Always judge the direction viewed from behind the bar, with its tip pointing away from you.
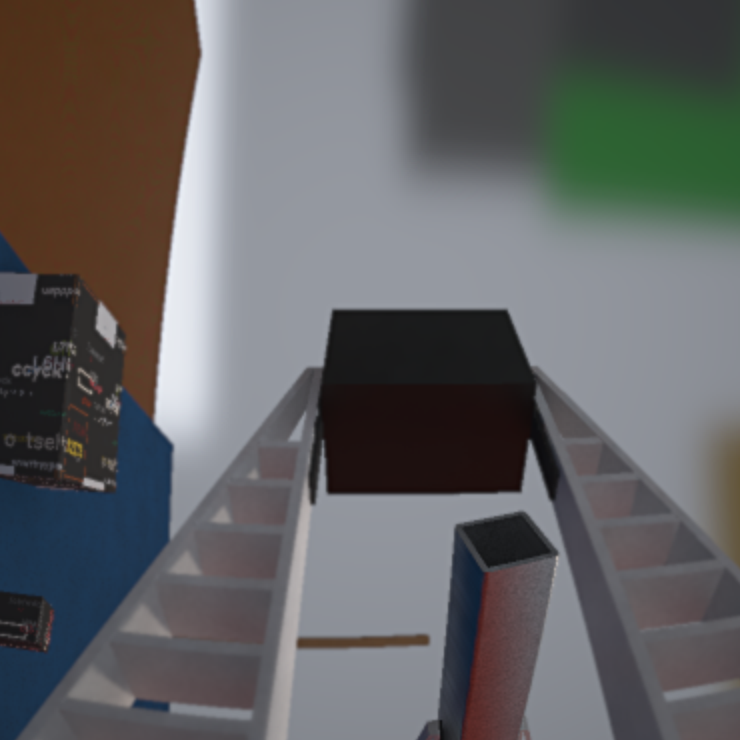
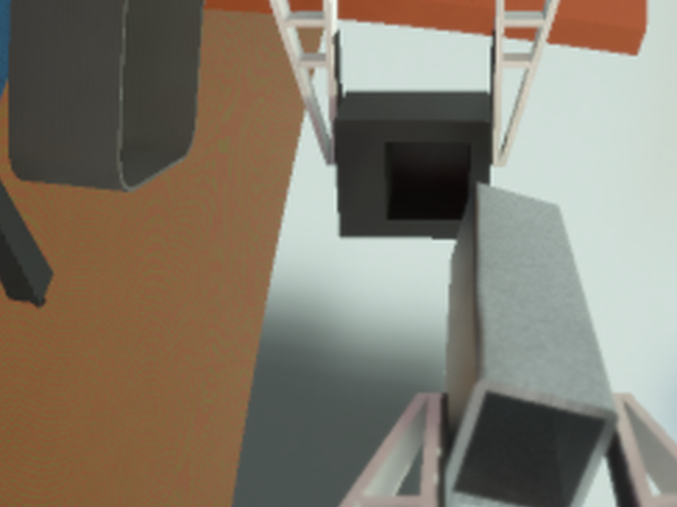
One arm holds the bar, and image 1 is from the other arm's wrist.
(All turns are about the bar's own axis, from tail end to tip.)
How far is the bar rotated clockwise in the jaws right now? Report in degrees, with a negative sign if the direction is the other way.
16
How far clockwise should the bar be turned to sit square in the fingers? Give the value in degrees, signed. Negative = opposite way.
-16
